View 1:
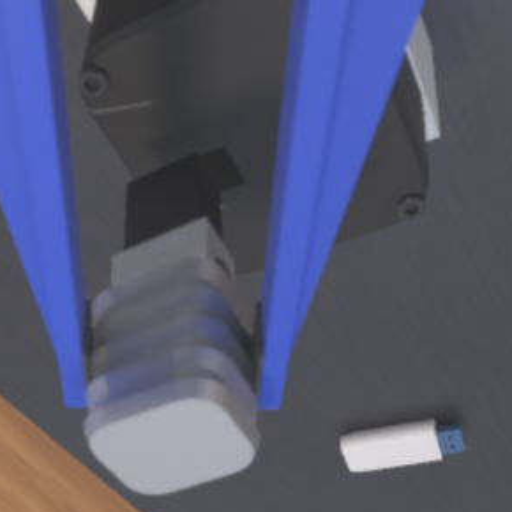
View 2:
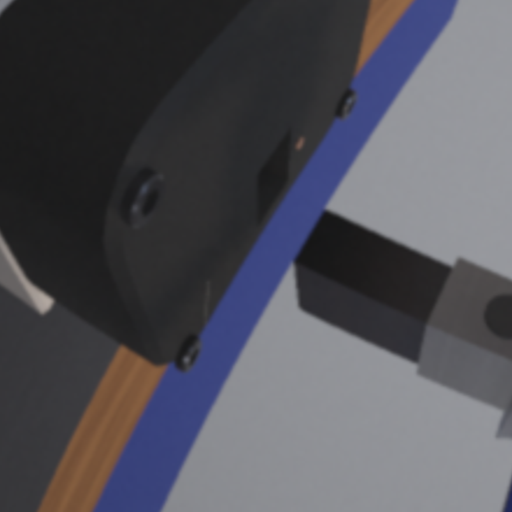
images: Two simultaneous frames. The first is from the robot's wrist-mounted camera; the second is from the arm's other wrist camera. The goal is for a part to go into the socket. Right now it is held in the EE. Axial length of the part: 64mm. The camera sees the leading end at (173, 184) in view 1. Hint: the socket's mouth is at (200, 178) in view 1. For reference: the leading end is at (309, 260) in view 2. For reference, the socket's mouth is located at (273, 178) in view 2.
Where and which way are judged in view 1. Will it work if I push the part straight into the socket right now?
No. Swing the part's rear end 4° left and 2° to the far side, pivoting on its leading end. Shift the part 5 mm right and 7 mm to the far side. Then guide it straight in.
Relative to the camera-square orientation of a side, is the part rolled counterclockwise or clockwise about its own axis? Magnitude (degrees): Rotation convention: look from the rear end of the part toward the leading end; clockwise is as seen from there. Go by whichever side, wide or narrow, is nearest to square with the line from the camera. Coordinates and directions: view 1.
Counterclockwise, 29°
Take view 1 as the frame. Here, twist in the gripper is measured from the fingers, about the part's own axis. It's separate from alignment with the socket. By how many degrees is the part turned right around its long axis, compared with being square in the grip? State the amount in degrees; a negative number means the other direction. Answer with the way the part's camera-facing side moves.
-29
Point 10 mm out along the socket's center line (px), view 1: (197, 211)
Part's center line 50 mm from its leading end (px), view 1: (172, 381)
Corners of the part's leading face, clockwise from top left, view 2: (323, 210), (324, 259), (298, 306), (293, 260)
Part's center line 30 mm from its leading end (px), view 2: (494, 343)
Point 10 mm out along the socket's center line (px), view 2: (328, 208)
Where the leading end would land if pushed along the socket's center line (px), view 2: (244, 224)
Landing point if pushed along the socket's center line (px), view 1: (178, 145)
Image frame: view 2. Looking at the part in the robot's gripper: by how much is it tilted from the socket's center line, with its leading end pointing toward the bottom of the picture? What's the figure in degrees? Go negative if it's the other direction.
2
